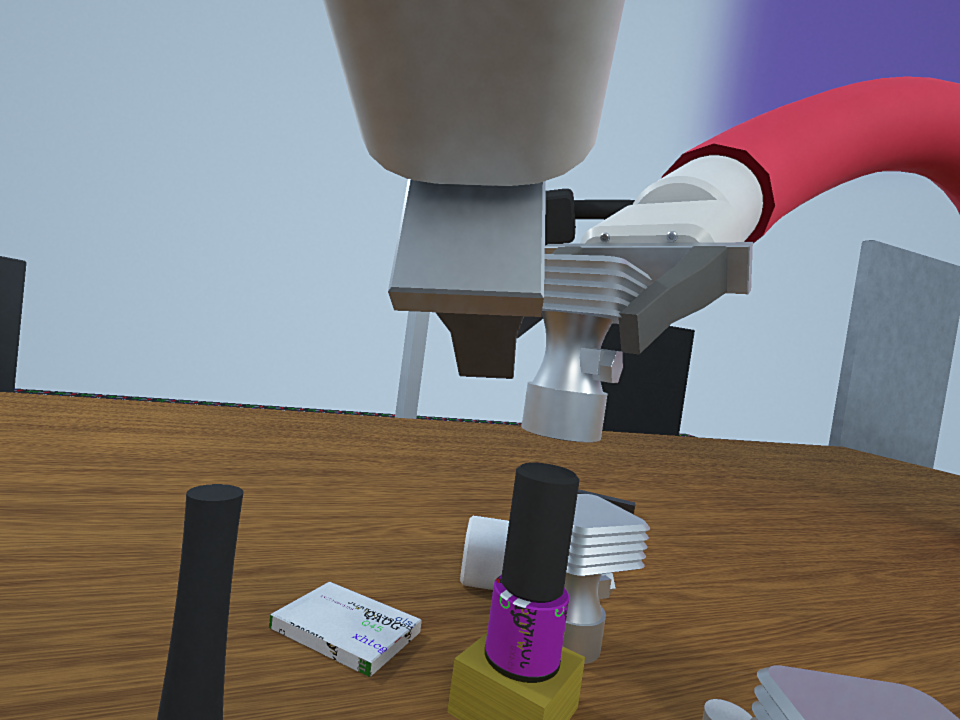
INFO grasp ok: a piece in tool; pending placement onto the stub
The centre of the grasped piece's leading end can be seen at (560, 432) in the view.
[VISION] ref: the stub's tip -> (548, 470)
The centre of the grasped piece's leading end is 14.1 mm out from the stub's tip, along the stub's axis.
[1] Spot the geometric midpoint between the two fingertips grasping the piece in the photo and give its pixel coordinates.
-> (563, 327)

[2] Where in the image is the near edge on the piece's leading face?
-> (559, 439)

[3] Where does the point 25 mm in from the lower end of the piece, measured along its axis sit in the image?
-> (568, 374)

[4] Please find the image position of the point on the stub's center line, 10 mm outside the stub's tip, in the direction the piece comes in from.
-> (551, 446)

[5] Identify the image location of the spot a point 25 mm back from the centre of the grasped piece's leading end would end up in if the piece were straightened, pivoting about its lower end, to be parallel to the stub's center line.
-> (568, 374)

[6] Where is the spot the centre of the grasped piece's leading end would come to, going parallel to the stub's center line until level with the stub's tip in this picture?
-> (556, 465)

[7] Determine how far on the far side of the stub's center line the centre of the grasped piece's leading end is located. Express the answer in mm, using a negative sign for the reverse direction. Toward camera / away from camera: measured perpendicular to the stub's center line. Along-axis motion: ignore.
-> +10

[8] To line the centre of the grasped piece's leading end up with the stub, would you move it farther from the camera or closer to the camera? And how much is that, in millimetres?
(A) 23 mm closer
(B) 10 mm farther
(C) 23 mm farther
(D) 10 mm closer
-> D

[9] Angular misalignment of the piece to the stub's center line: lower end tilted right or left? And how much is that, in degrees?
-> 0°
